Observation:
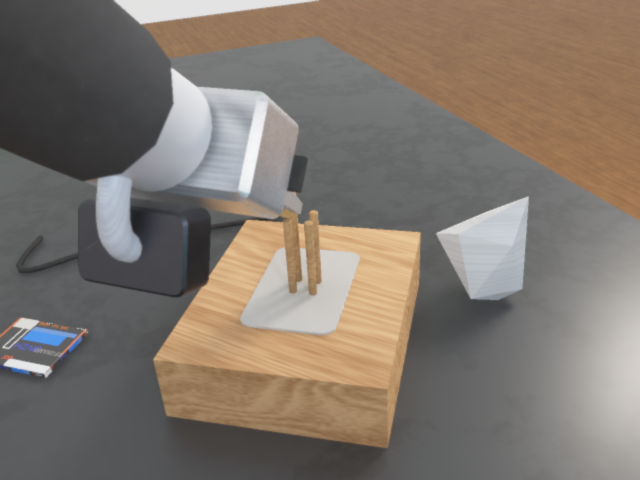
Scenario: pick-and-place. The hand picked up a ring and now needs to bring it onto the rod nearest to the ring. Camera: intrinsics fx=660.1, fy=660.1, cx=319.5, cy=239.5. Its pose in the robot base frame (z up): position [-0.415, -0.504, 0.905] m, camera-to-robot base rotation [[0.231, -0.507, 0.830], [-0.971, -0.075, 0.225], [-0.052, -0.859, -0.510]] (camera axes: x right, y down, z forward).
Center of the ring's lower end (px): x=288, y=213
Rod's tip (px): x=287, y=220
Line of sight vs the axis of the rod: 61°
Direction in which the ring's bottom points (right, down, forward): [0.06, 0.85, 0.52]
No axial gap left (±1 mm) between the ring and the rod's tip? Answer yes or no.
No
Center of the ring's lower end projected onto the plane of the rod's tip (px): x=288, y=218
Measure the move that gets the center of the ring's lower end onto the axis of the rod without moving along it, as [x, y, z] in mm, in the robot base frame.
[-3.1, 0.4, 0.0]
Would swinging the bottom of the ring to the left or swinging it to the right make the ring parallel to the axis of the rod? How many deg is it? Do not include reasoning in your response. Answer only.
0°
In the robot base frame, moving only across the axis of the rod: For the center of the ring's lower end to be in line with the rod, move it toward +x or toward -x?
-x
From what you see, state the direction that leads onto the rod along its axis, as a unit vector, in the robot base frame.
[0.00, 0.00, -1.00]
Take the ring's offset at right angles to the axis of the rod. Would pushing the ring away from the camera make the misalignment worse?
Yes
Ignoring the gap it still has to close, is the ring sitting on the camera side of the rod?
No
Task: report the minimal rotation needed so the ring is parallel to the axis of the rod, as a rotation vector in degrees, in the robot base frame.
[0, 1, 0]
